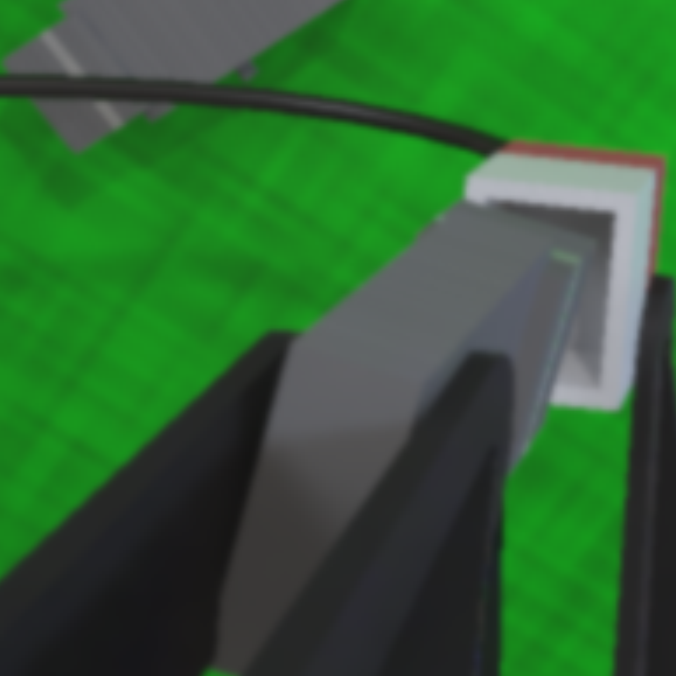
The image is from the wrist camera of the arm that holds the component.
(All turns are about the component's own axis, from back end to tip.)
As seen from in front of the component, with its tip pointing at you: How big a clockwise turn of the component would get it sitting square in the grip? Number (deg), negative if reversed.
11.1
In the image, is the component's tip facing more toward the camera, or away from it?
away
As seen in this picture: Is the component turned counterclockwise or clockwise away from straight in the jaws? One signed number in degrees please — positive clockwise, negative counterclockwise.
11.1
